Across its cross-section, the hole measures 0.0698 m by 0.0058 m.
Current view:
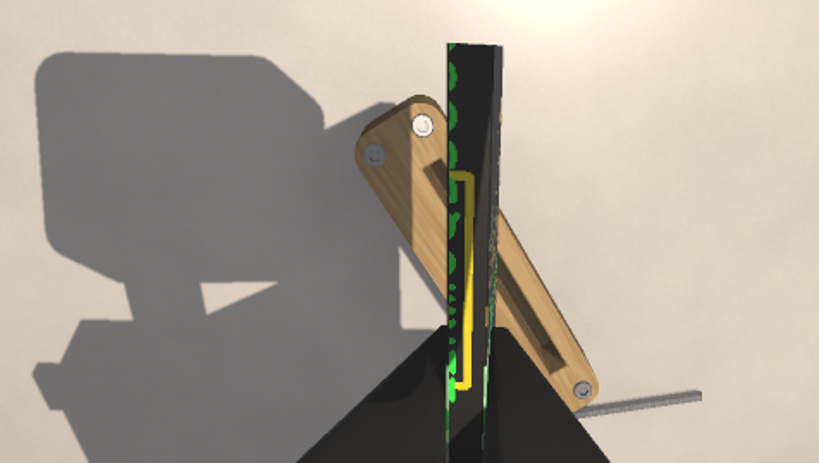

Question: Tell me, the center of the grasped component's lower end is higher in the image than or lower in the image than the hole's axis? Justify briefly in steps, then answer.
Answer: Leading end at (485, 266), hole at (499, 275)
Gap along the axis ≈ 79.8 mm
Pushed straight in, it lands at (462, 178)
Its miss has a component of 98.1 px up in the image
Scale that way ≈ 3.68 px/mm
Offset = 98.1 / 3.68 = 26.7 mm
So: higher

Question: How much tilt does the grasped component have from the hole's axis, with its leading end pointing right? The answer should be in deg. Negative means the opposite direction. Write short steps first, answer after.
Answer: Leading end at (485, 266)
50 mm back along its center line: (469, 385)
If it were straight, that would be at (519, 396)
The difference has a component of 49.4 px left
At about 8.98 px/mm, that's 49.4 / 8.98 = 5.5 mm
Its rear end leans asin(5.5 / 50) = 6° that way, so its leading end points right
So: +6

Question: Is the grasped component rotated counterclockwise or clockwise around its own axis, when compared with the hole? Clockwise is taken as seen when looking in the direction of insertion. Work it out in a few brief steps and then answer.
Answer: Across its leading end, its midline runs from (473, 266) to (497, 267)
Matched to the hole, that would run from (475, 272) to (495, 261)
So it's rolled about 32° clockwise
So: clockwise

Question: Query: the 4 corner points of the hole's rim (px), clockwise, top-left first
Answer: (421, 169), (440, 158), (566, 366), (550, 375)

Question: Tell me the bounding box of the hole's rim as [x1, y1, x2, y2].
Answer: [421, 158, 566, 375]

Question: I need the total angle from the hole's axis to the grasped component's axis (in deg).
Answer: 7°
